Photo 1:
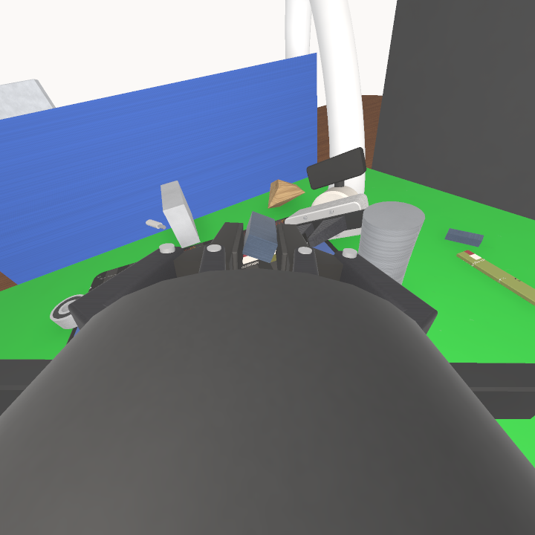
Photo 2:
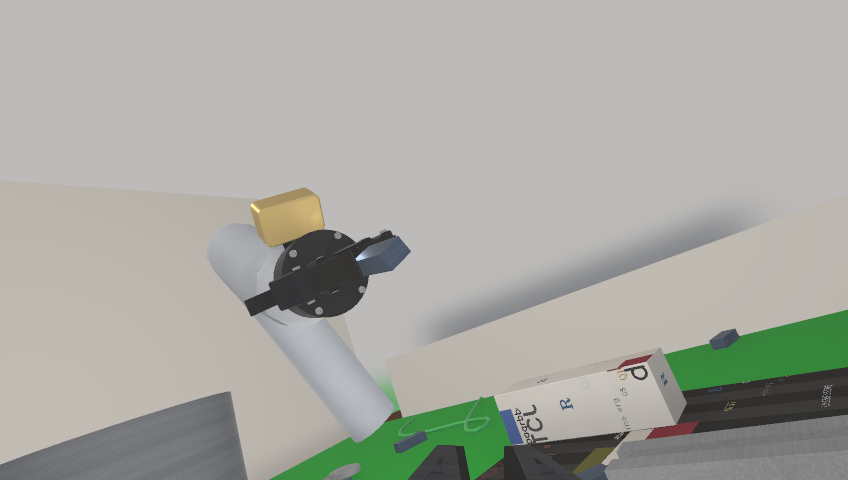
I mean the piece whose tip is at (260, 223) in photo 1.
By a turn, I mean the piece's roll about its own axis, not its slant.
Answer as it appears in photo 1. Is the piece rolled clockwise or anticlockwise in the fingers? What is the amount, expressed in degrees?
Clockwise, 19°
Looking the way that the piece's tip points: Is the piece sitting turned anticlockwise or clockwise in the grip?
Clockwise
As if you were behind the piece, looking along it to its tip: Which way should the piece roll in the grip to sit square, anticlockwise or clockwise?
Anticlockwise
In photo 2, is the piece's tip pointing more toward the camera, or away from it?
Toward
